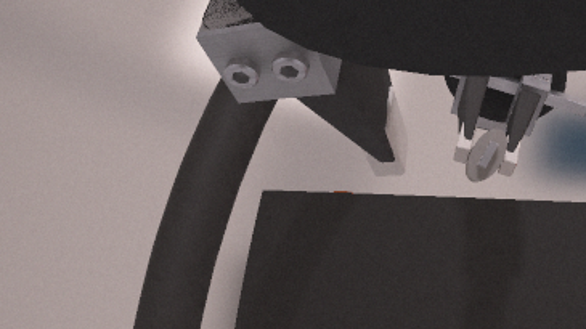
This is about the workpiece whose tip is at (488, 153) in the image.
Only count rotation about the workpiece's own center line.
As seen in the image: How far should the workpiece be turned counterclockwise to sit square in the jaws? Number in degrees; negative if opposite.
12
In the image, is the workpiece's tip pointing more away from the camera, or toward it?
Toward
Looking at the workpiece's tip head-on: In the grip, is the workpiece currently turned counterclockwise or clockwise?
Clockwise
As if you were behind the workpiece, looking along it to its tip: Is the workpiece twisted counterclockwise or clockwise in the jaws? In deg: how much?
Counterclockwise, 12°
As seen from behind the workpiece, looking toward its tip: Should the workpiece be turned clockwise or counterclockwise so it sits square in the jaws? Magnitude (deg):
Clockwise, 12°
